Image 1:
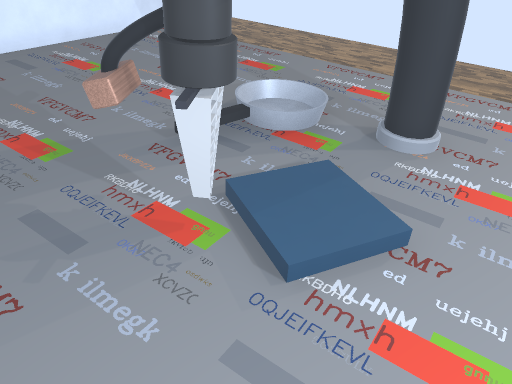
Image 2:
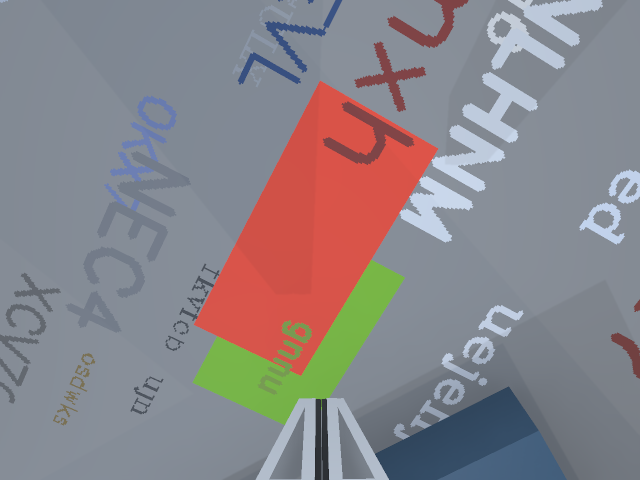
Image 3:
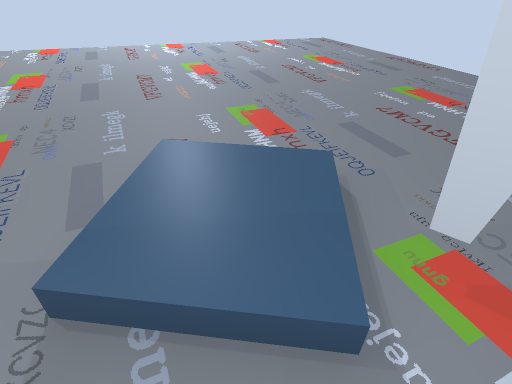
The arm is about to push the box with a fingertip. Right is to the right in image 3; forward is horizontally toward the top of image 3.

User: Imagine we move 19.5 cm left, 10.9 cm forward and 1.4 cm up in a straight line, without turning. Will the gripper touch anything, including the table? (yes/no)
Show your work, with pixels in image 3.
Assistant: Path of the gripper's tip: (451, 230) to (108, 108)
Height above the table: 3.6 cm to 5.0 cm
Nothing is in the way.
Answer: no
